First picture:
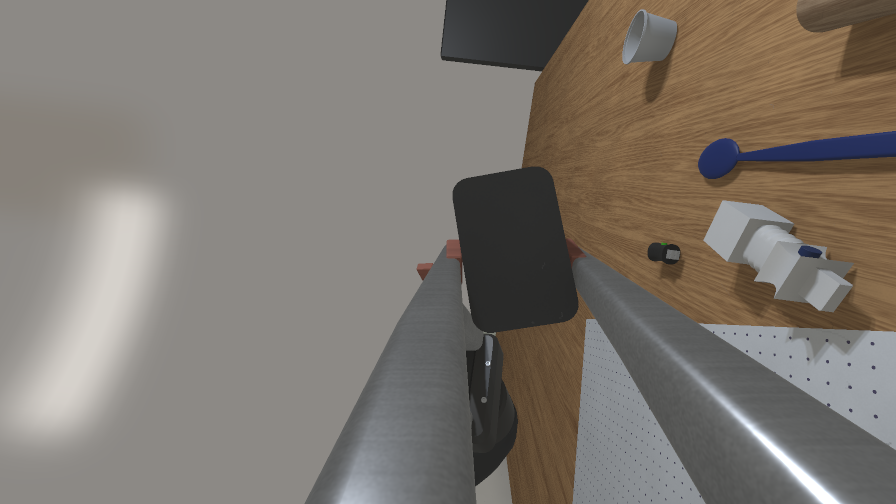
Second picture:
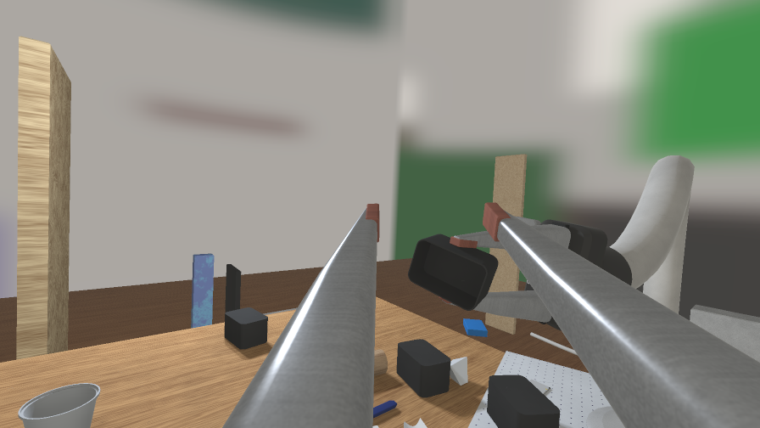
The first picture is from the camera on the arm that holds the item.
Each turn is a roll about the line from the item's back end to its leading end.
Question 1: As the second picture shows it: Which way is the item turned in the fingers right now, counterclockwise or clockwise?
clockwise
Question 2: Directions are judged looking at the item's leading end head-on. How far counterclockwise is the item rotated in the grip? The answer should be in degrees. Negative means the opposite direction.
-8
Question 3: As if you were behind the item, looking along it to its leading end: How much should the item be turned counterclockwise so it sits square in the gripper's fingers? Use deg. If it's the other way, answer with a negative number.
-8
